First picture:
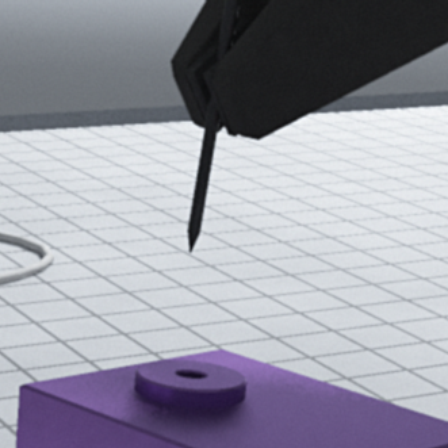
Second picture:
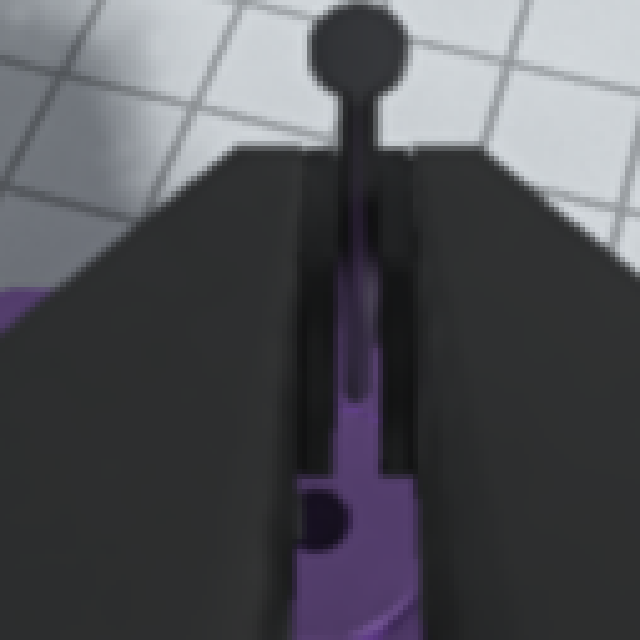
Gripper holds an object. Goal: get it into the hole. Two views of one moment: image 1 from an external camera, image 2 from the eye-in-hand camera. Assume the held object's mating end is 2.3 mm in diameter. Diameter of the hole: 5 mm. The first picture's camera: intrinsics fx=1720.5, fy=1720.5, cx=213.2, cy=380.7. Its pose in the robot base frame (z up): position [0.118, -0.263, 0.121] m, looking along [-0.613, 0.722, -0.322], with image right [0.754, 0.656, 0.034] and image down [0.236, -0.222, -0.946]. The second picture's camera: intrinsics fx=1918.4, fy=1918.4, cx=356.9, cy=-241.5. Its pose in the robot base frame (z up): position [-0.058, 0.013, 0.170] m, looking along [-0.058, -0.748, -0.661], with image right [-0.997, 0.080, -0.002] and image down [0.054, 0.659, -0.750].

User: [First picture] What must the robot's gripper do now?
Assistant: Tilt the object's rear end 4° to the left and 5° nearer to the camera, pivoting on its leading end. Shift the object 2 mm to the right and 2 mm nearer to the camera. Then push it straight in.
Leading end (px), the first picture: [190, 252]
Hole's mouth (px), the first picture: [191, 374]
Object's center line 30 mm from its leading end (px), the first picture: [221, 69]
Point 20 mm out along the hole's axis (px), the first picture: [202, 256]
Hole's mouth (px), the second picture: [316, 517]
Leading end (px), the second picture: [356, 402]
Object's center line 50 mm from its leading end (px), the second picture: [358, 46]
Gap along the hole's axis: 20 mm
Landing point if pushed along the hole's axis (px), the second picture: [356, 520]
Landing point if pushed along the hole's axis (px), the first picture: [179, 369]
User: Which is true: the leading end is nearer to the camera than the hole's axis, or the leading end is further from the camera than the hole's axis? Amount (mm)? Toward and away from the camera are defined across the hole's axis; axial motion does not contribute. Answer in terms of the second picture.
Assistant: 0 mm
